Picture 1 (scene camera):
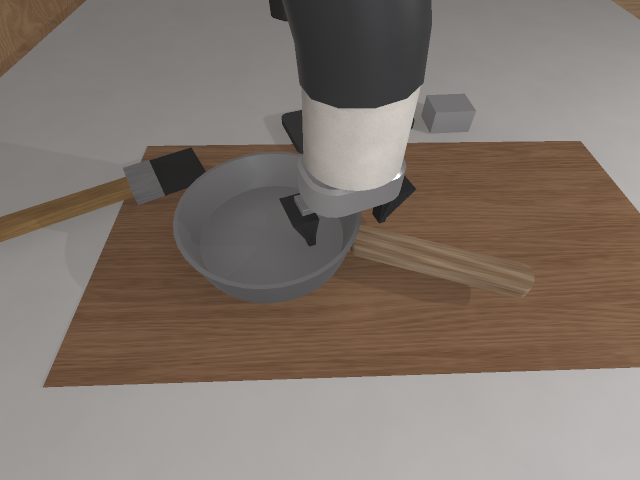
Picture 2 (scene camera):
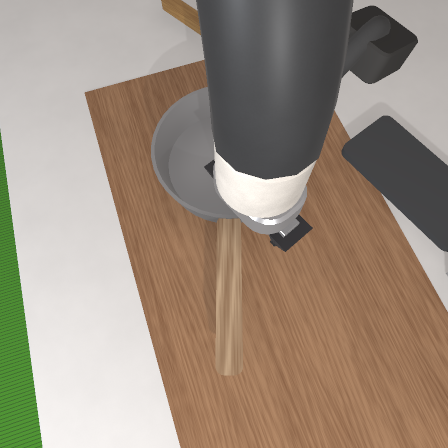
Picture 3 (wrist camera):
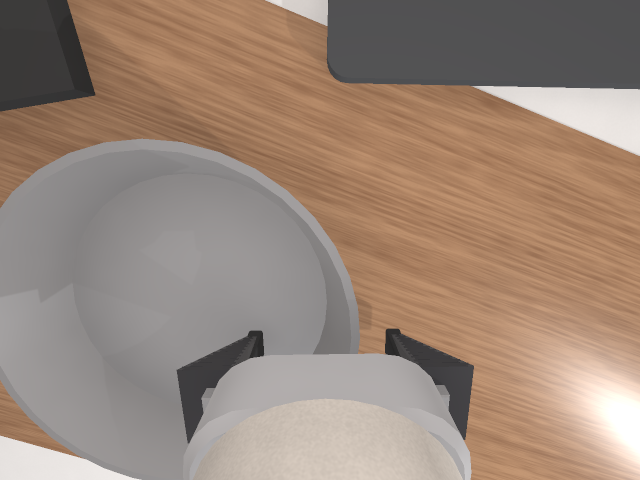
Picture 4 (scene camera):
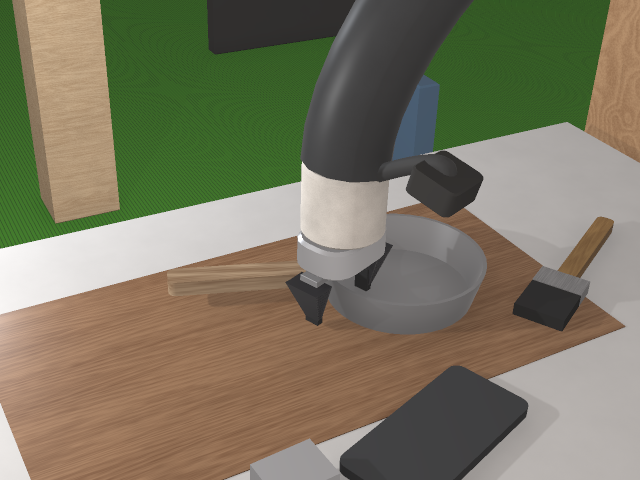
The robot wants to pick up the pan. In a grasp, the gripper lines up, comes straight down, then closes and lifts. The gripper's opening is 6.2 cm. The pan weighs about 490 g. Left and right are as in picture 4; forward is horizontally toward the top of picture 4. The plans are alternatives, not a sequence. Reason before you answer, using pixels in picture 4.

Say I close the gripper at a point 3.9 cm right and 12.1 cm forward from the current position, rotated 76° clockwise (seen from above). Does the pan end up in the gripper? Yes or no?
Open fingertips: (347, 226) and (405, 241)
Their height above the table: 0.7 cm
Way in: a finger hits the pan at (414, 215).
Answer: No

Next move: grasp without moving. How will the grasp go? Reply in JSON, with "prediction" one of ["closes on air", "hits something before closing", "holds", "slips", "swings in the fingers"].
Open fingertips: (316, 319) and (360, 288)
Their height above the table: 0.7 cm
Way in: clear.
The fingers overlap it by 3.0 cm from their tips.
Width at the pads: 1.5 cm
Once gripped, the pads press on it about 20° from head-on.
Weight: about 490 g
Center of mass: (388, 279), 6.1 cm horizontally from the middle of where it's gripped
That's more twist than the pads can resist.
Answer: {"prediction": "swings in the fingers"}
